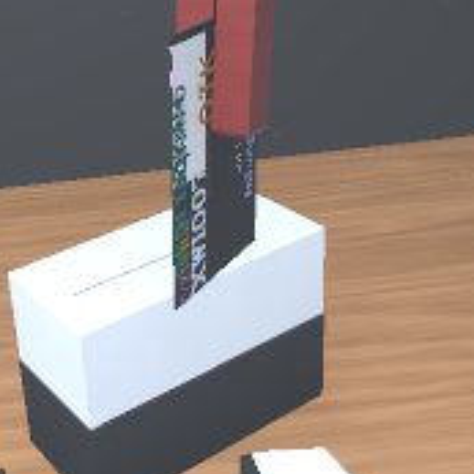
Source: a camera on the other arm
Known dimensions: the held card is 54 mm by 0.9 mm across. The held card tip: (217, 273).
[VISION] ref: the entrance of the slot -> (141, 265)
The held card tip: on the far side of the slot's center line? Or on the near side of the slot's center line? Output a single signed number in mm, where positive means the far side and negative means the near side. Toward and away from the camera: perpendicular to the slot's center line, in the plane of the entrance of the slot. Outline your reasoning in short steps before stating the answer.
Tip at (217, 273), slot at (141, 265)
Gap along the axis ≈ 2.4 mm
Pushed straight in, it lands at (217, 279)
Its miss has a component of 16.8 px to the near side
Scale that way ≈ 1.56 px/mm
Offset = 16.8 / 1.56 = 10.8 mm
Answer: -10.8

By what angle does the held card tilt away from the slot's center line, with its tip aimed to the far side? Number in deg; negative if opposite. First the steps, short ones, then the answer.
Tip at (217, 273)
30 mm back along its center line: (217, 190)
If it were straight, that would be at (214, 191)
The difference has a component of 1.6 px to the far side
At about 1.42 px/mm, that's 1.6 / 1.42 = 1.1 mm
Its top leans asin(1.1 / 30) = 2° that way, so its tip points to the near side
Answer: -2

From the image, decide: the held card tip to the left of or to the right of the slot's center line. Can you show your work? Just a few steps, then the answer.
Tip at (217, 273), slot at (141, 265)
Gap along the axis ≈ 2.4 mm
Pushed straight in, it lands at (217, 279)
Its miss has a component of 75.2 px right
Scale that way ≈ 2.97 px/mm
Offset = 75.2 / 2.97 = 25.3 mm
Answer: Right

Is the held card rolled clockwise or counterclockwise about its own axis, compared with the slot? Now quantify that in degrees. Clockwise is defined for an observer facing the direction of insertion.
22 deg counterclockwise

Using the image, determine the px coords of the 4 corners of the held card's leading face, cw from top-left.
(176, 308), (250, 241), (253, 242), (179, 308)

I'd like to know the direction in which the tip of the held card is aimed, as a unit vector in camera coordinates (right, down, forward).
[0.05, 0.92, 0.38]

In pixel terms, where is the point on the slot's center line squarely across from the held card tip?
(141, 259)
